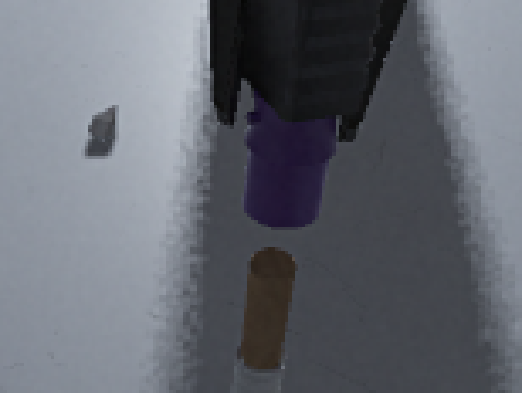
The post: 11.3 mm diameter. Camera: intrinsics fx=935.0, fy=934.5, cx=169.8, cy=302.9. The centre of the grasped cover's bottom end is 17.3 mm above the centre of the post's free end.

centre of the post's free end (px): (273, 263)
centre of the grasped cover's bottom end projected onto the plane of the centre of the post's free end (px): (274, 257)
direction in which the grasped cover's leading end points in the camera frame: [-0.04, 0.75, 0.66]

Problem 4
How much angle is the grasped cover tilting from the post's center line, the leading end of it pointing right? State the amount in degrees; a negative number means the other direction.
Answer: -1

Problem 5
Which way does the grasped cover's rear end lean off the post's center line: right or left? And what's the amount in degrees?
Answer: right, 1°
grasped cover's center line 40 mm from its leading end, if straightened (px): (300, 62)
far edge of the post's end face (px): (275, 248)

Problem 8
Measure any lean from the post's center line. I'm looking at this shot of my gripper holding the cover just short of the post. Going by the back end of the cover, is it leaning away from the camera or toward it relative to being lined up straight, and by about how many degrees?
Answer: Away from the camera, 11°

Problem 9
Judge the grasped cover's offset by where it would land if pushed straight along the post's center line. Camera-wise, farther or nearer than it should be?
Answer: Farther

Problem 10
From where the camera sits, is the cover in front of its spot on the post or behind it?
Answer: behind
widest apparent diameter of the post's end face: 40 px
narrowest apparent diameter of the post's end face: 30 px
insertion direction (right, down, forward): [0.00, 0.62, 0.79]
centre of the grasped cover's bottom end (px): (280, 207)
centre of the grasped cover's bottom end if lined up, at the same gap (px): (279, 213)
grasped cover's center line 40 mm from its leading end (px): (305, 42)
